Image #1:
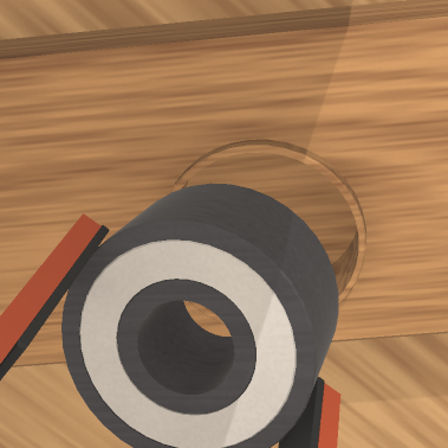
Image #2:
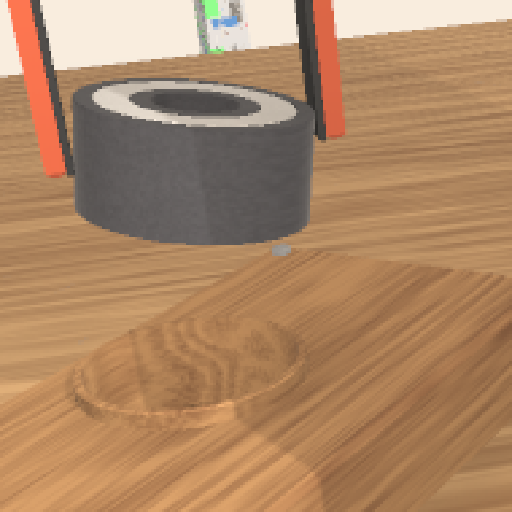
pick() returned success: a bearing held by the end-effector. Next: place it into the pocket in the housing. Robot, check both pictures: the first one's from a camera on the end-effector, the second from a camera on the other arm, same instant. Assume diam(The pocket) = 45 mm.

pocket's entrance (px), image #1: (262, 243)
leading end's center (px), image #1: (224, 295)
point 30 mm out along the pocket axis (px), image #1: (240, 316)
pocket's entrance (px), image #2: (190, 360)
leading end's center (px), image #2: (193, 209)
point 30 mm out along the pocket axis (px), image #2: (165, 219)
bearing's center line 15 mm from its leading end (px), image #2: (195, 131)
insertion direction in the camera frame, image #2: [0.07, 0.86, 0.51]
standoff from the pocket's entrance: 32 mm
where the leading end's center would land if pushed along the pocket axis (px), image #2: (218, 361)
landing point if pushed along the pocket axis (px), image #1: (250, 220)
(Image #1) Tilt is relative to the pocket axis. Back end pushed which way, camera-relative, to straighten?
Away from the camera.
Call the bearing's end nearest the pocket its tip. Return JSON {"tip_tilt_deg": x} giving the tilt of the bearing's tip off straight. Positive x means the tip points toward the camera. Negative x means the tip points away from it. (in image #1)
{"tip_tilt_deg": -4}
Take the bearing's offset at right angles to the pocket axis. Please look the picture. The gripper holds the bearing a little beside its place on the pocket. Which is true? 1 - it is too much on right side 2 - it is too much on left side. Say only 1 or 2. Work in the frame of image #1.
2
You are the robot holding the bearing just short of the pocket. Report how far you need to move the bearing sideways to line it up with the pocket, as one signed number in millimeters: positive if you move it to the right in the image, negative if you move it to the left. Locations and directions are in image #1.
+4 mm
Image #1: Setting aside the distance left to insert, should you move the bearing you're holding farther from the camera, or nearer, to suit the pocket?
Farther
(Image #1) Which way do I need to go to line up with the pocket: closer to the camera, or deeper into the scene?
Deeper into the scene.
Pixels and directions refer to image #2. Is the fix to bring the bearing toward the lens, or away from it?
Away from the lens, 3 mm.
